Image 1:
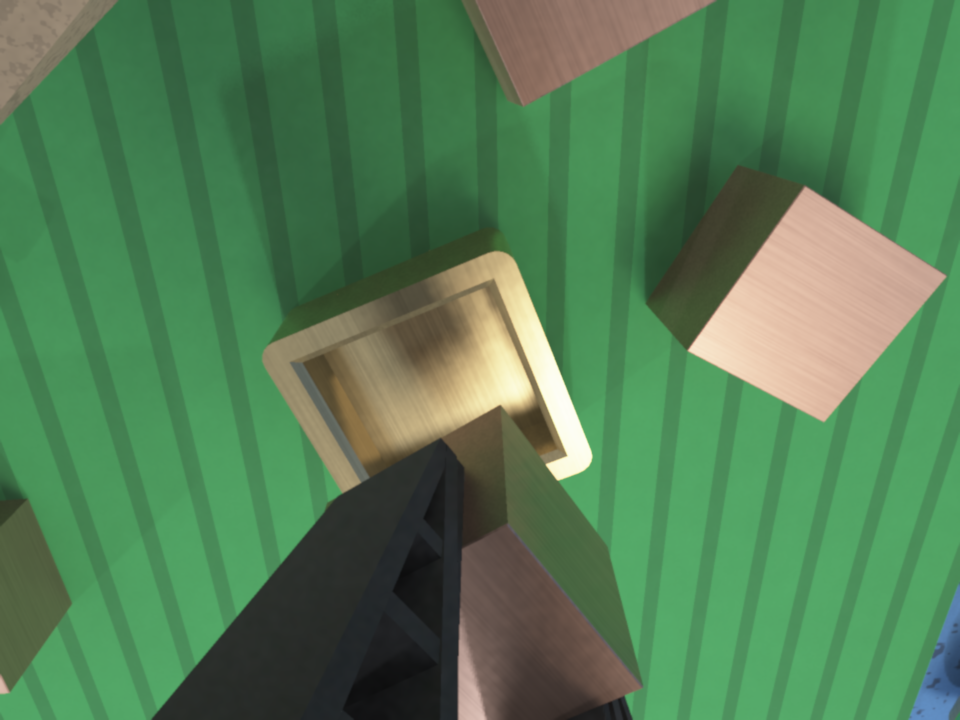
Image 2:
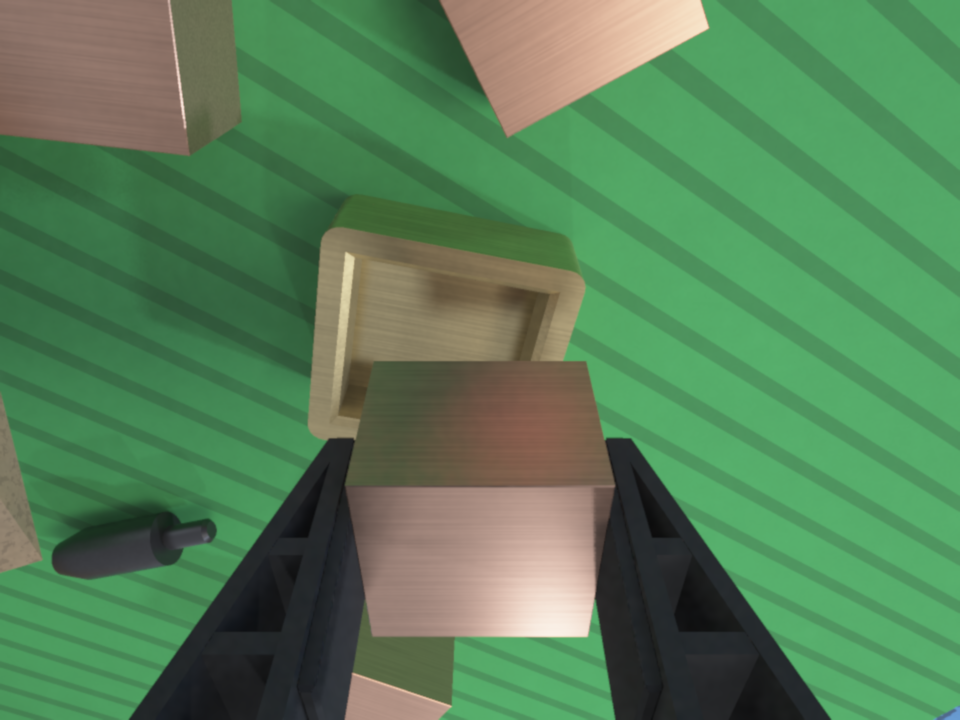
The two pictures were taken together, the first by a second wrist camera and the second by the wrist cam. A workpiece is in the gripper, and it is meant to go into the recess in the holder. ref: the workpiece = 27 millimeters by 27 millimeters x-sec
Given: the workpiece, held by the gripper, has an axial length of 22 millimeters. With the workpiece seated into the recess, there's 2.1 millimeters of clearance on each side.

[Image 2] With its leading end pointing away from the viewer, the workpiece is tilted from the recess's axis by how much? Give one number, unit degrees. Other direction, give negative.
-3.7

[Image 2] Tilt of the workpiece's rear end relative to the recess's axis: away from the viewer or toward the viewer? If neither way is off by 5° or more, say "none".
none

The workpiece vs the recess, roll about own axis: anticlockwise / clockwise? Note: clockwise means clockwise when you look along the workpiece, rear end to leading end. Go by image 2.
Anticlockwise

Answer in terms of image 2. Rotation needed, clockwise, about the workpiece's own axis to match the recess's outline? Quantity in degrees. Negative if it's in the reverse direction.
+11.4

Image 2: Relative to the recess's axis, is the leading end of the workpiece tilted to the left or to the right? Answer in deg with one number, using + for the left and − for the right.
+0.7

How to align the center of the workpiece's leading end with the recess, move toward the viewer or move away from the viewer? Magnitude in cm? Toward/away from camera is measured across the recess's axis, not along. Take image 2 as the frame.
0.13 cm away

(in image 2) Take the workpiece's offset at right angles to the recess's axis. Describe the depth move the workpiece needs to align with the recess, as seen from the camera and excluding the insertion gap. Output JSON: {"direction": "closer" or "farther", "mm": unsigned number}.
{"direction": "farther", "mm": 1.3}

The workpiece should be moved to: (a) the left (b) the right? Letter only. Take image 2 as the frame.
a

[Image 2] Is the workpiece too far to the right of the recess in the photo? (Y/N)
Y
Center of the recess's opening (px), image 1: [435, 411]
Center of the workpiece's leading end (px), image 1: [470, 524]
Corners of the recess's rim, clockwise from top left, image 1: [300, 365], [489, 288], [558, 453], [389, 516]
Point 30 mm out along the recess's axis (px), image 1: [432, 534]
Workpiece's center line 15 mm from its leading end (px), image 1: [468, 614]
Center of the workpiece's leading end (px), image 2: [480, 438]
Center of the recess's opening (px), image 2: [437, 362]
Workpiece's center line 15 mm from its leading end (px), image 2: [480, 524]
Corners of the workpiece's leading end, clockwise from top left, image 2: [373, 360], [586, 360], [568, 504], [391, 504]
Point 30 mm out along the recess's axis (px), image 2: [422, 486]
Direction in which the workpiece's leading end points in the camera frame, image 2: [0.00, -0.58, 0.81]
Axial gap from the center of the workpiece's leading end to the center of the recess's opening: 2.12 cm
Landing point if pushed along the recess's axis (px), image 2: [480, 358]
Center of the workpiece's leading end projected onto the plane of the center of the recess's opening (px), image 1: [465, 441]

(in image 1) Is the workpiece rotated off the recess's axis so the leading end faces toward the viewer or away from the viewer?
Toward

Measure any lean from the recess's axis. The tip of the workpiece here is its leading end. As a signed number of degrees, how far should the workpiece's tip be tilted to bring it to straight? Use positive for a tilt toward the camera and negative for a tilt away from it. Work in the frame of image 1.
-2.5°

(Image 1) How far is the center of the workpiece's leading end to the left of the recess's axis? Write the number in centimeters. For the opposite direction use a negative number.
-0.47

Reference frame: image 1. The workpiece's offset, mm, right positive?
4.7 mm
